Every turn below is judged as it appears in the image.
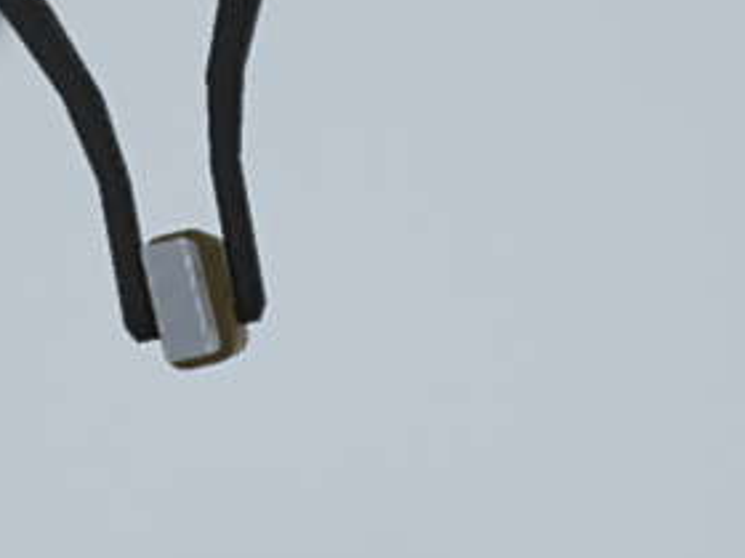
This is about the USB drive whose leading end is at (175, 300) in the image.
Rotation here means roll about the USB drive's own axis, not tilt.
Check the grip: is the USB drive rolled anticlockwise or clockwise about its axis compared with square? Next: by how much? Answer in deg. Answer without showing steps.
3 degrees anticlockwise
